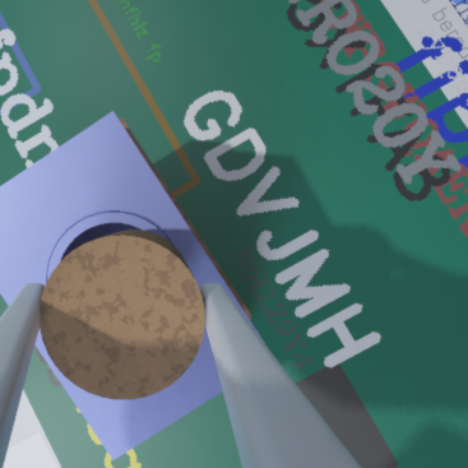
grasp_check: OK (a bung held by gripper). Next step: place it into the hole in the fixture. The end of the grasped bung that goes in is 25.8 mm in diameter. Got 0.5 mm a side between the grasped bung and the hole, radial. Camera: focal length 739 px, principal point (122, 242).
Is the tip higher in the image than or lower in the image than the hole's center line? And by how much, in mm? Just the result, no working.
0 mm
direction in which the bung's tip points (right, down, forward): [0.07, -0.08, 0.99]
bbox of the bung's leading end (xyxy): [81, 229, 189, 337]
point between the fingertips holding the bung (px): (122, 295)

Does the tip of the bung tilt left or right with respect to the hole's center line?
right

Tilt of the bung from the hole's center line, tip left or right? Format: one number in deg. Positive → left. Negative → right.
-3
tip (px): (135, 283)
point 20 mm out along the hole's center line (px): (110, 293)
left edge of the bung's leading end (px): (81, 283)
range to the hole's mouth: 17.3 cm
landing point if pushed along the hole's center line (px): (135, 278)
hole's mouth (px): (114, 279)
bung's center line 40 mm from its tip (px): (122, 315)

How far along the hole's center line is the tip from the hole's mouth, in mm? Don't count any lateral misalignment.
Can't tell exactly from nearly end-on: probably 0 to 13 mm. A look from the side would settle it.
